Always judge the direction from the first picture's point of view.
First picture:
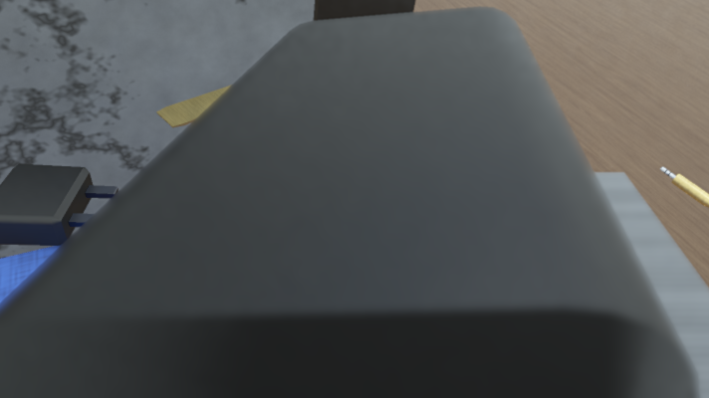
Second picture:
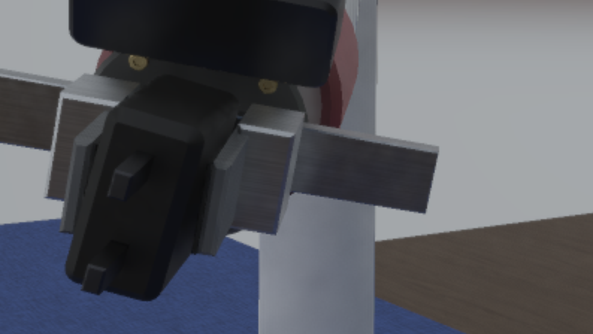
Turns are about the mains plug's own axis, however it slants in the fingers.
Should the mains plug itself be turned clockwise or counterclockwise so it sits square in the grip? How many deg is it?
Clockwise, 6°
